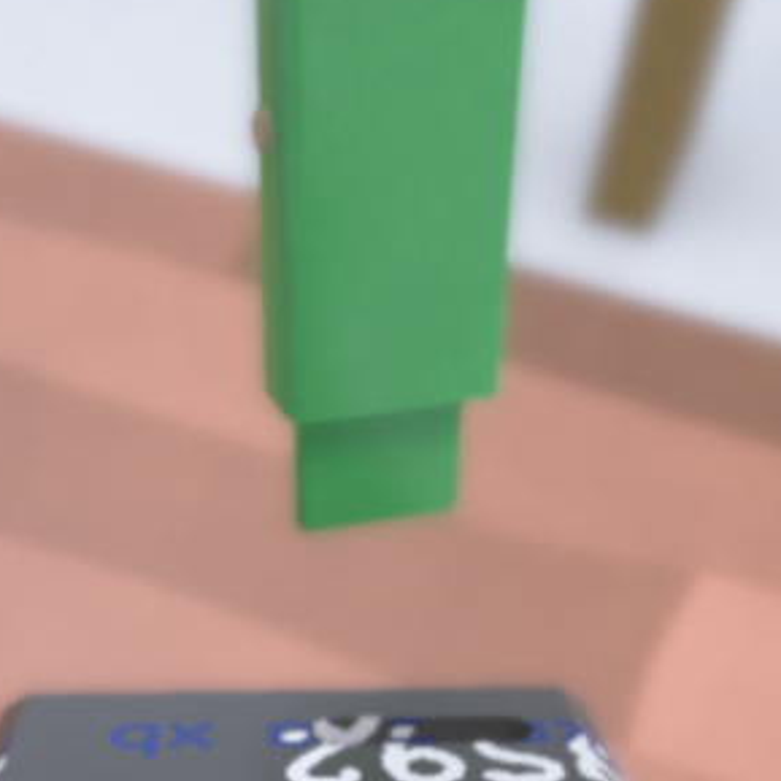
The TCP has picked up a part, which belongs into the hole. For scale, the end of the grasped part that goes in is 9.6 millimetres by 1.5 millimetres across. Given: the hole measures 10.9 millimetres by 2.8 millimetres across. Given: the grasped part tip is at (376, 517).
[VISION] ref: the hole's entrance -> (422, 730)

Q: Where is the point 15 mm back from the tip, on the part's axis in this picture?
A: (383, 245)

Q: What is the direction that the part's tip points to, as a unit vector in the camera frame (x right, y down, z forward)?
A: [0.00, 0.84, 0.55]

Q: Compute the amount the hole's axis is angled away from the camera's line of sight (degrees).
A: 63

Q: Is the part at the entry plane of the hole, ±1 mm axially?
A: no

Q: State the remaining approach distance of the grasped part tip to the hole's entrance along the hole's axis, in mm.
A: 6.4 mm

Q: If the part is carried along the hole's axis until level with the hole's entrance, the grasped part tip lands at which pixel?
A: (374, 623)

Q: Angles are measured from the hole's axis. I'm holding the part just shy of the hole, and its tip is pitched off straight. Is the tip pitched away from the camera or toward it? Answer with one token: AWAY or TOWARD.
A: AWAY

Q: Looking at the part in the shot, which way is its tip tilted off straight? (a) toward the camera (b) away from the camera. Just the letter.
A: b

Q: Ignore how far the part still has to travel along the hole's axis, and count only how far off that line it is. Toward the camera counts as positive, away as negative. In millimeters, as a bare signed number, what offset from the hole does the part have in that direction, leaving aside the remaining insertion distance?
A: -13.1

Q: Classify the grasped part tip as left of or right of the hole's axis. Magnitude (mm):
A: 2.7 mm left

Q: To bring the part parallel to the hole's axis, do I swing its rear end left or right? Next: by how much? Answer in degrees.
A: 0°

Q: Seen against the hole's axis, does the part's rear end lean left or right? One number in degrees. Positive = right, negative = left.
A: 0

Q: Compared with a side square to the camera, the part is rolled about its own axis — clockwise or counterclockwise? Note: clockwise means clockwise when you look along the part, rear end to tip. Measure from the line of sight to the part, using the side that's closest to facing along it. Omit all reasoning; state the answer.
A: counterclockwise

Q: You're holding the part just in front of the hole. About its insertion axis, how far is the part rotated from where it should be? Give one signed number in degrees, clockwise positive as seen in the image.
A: -16°

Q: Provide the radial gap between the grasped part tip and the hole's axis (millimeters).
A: 13.4
